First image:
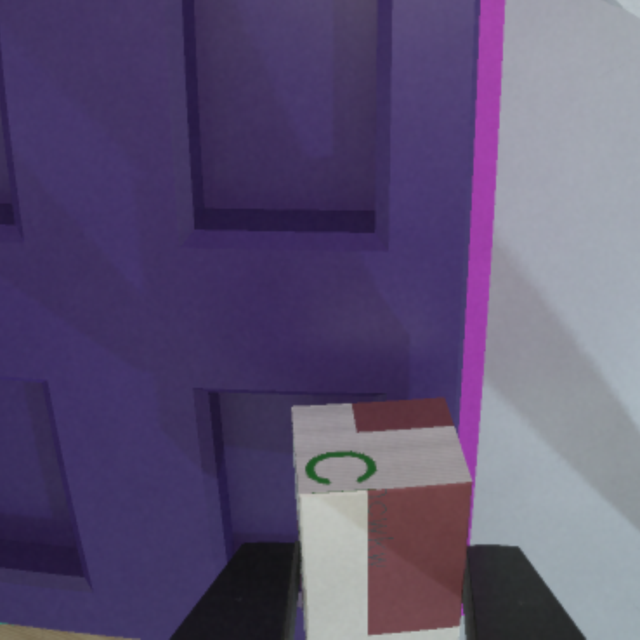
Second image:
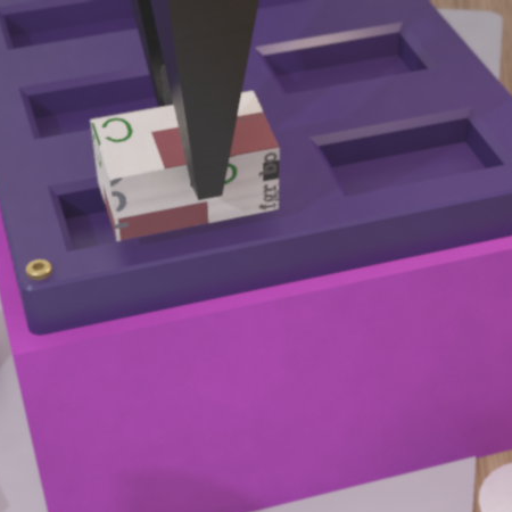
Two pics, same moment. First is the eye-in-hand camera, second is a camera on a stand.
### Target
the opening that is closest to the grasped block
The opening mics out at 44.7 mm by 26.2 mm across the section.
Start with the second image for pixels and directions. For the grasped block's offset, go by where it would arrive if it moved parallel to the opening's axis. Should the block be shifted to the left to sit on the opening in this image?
Yes
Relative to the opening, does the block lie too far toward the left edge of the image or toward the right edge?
It lies too far toward the right edge.
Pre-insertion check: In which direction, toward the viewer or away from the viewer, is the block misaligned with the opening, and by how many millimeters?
Toward the viewer, 11 mm
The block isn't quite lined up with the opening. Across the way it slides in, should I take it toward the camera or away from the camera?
away
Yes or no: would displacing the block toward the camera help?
No
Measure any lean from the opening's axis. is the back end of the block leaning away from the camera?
no
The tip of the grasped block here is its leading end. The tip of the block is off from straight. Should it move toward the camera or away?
toward
